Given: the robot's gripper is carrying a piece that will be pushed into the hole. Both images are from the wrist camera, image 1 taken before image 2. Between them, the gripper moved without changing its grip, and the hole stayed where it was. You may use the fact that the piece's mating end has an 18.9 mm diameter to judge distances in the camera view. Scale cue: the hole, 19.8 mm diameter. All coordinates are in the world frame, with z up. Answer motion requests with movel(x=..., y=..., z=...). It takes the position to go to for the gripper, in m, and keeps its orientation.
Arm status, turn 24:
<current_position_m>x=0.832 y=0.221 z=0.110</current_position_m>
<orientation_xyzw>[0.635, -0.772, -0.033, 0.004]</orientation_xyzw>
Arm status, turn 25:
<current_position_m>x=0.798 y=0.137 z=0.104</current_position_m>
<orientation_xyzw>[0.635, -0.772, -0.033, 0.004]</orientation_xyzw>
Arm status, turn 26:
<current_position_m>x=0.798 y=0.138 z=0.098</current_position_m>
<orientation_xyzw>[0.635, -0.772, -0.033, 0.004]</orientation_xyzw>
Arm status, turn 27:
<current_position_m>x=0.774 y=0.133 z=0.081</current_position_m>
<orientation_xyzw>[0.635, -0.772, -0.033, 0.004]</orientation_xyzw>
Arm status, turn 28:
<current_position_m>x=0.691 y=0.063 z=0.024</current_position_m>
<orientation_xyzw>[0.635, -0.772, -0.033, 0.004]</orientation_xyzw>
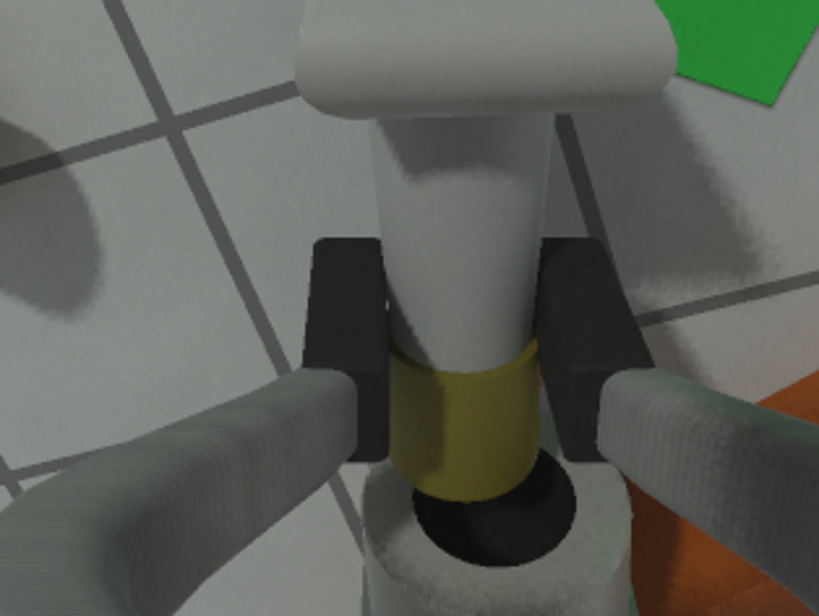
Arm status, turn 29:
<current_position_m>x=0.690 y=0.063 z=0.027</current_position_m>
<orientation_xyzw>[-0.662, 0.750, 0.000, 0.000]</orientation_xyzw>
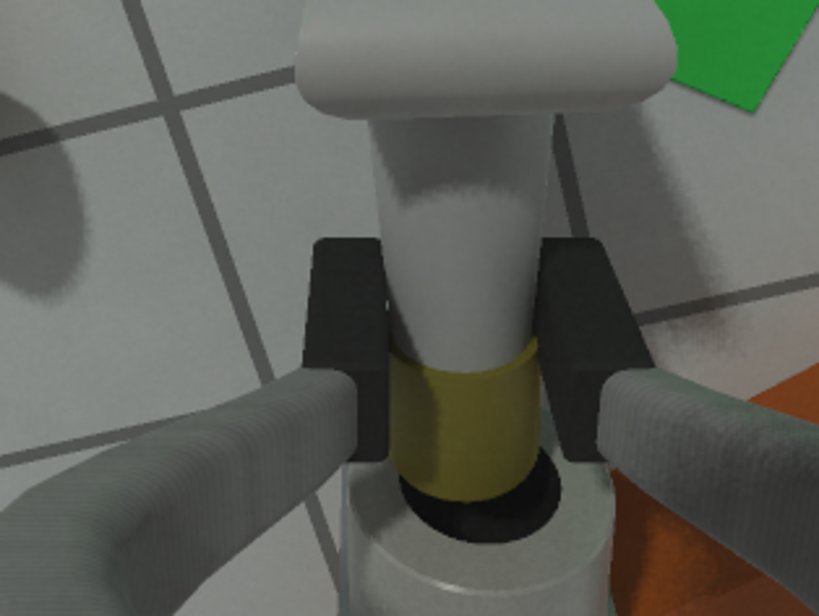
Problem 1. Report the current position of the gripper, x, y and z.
x=0.690 y=0.063 z=0.027
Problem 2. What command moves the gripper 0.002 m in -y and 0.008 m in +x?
movel(x=0.698, y=0.061, z=0.027)
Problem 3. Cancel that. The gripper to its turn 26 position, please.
movel(x=0.798, y=0.138, z=0.098)
